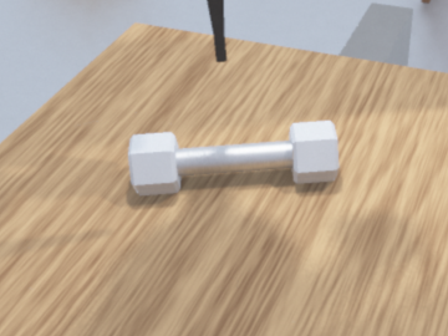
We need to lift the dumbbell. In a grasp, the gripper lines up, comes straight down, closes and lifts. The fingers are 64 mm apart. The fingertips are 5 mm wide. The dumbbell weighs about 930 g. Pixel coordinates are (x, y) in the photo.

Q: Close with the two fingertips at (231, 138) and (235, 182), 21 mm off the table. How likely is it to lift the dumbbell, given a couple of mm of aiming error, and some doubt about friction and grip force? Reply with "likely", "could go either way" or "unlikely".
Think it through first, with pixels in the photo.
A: Way in: clear.
The fingers overlap it by 14 mm from their tips.
Width at the pads: 23 mm
Once gripped, the pads press on it head-on.
Weight: about 930 g
Center of mass: (234, 158), 2 mm horizontally from the middle of where it's gripped
The pads can hold that.
Answer: likely
